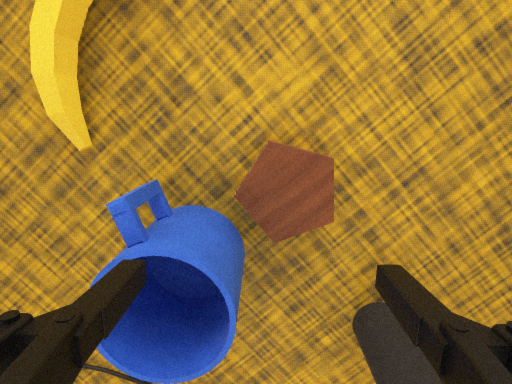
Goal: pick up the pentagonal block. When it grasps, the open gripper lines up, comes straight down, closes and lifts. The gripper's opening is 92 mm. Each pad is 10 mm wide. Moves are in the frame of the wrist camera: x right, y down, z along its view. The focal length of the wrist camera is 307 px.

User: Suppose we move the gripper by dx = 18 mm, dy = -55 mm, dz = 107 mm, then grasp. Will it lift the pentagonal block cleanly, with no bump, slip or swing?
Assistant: Yes.

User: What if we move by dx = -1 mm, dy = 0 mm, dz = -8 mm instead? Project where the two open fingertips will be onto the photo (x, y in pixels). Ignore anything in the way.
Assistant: (134, 276) and (380, 281)

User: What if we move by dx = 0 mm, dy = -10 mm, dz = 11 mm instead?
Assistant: (154, 241) and (366, 245)
